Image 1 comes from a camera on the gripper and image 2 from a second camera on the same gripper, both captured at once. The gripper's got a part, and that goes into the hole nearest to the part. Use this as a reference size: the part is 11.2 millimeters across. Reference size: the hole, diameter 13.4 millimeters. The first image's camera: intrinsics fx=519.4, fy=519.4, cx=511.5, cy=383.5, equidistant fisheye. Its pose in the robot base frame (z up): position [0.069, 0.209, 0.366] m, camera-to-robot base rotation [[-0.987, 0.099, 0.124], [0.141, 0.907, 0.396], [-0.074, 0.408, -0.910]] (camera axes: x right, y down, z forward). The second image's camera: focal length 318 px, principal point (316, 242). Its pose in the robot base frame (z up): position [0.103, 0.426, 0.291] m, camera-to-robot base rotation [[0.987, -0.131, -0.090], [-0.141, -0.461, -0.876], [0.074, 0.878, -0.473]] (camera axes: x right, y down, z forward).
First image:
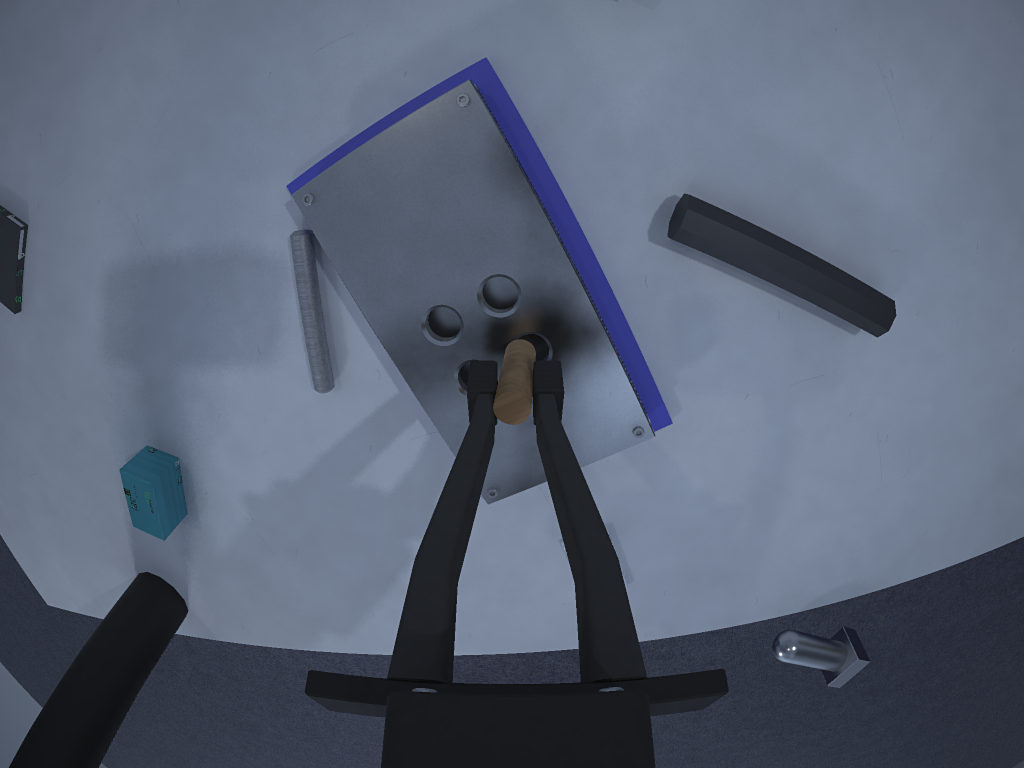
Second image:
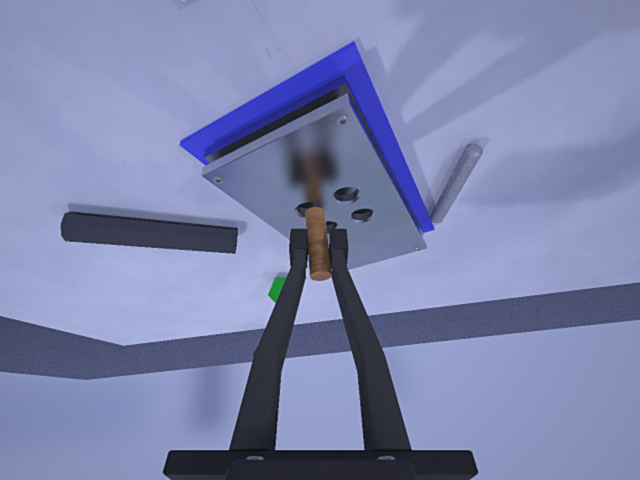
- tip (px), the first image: (520, 353)
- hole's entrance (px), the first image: (530, 352)
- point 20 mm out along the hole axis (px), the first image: (528, 373)
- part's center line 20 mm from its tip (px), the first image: (516, 378)
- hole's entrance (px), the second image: (308, 210)
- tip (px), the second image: (315, 212)
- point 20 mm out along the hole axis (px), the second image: (310, 240)
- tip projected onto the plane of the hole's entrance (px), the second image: (314, 210)
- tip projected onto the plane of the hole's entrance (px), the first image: (520, 351)
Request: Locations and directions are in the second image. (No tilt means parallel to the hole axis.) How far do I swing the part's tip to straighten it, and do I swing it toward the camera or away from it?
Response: 3°, toward the camera
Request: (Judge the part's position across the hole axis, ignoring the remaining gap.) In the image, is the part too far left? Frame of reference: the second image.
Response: No
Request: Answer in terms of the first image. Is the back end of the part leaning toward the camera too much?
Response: No
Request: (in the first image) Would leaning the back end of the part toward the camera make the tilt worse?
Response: No
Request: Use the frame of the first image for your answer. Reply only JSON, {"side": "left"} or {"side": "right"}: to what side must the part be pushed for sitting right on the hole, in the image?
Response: {"side": "right"}
